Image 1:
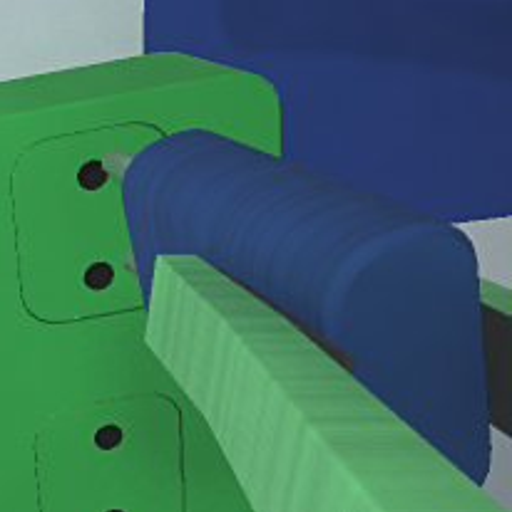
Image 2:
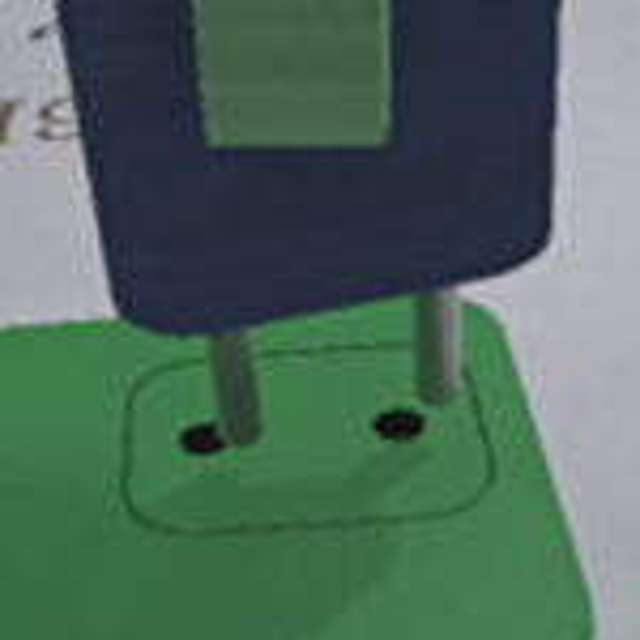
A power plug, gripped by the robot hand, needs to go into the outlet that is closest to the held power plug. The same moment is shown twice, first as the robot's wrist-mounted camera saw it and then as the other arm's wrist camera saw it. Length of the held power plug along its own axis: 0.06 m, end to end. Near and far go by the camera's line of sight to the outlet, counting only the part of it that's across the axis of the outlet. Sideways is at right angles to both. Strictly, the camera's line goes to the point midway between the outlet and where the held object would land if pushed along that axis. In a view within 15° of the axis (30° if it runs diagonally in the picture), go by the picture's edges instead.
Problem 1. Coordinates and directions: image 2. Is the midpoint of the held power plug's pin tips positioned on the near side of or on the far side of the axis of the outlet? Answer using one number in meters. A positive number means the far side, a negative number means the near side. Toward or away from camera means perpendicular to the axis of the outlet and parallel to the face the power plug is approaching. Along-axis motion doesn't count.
-0.0030

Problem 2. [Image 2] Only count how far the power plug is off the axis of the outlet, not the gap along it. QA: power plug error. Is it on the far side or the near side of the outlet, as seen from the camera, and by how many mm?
Near side, 3.0 mm

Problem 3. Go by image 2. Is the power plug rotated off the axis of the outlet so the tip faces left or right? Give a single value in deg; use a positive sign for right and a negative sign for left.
1

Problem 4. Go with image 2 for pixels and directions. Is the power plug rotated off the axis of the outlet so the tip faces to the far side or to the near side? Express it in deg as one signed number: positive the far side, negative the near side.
3

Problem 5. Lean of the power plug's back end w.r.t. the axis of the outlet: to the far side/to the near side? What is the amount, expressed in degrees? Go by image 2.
near side, 3°

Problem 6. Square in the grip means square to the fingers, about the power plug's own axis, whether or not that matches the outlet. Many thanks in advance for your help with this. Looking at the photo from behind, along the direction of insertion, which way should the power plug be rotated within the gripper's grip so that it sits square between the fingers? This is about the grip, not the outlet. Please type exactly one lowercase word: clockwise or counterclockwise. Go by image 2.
clockwise

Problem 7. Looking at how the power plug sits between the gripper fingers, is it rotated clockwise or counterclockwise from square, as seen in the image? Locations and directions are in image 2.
Counterclockwise

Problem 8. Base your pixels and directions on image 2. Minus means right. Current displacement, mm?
-3.8 mm

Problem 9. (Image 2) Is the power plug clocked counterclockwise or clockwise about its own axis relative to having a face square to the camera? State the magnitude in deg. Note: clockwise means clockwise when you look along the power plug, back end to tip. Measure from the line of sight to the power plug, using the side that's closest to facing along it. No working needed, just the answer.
counterclockwise, 11°

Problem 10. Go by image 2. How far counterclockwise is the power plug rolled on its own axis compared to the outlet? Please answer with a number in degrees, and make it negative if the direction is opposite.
9

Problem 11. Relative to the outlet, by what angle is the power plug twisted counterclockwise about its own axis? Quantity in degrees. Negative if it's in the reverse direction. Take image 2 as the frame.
9

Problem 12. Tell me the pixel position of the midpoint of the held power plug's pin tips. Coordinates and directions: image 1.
(123, 210)

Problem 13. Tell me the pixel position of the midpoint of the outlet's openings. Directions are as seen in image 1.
(95, 226)

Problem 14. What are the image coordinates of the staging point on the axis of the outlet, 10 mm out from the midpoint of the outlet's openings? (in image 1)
(122, 246)

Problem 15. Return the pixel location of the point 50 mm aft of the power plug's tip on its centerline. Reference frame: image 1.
(348, 347)

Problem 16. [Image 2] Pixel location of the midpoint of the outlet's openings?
(301, 432)

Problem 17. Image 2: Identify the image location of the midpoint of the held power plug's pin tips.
(340, 415)

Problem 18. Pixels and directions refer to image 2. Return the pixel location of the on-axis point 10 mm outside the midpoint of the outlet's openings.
(296, 348)

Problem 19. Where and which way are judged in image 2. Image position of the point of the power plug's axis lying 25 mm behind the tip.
(322, 191)

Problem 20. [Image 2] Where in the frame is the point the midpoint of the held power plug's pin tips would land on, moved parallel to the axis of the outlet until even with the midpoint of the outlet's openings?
(341, 449)

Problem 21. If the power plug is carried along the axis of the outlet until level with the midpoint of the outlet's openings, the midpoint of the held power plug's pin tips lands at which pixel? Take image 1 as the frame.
(112, 203)
